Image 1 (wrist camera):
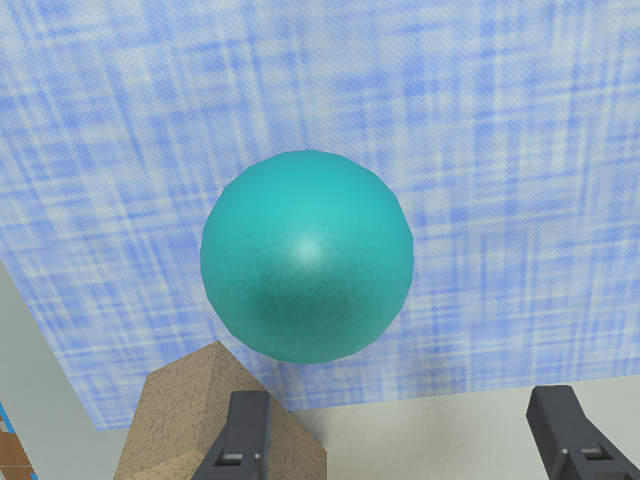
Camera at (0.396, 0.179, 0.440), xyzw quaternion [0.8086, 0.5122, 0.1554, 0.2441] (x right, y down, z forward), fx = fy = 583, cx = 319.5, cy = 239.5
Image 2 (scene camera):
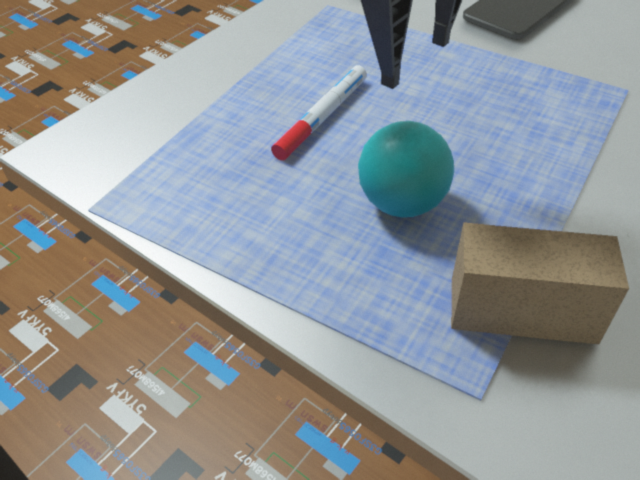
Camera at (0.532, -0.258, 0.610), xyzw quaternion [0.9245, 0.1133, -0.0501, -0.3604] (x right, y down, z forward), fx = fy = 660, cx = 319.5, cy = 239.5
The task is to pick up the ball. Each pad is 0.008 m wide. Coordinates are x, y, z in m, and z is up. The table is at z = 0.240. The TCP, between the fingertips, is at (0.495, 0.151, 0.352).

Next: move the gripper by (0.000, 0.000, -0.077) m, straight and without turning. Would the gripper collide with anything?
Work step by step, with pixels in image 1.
Path of the gripper's tip: (399, 403) to (372, 221)
Height above the table: 0.112 m to 0.035 m
After 0.043 m, a finger hits the ball at (279, 300).
Answer: Yes

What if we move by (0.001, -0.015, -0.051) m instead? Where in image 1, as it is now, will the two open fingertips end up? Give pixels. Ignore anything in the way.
(240, 287) and (428, 283)

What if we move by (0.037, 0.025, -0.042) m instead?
(410, 345) and (598, 342)

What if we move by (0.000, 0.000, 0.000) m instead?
(273, 405) and (530, 400)
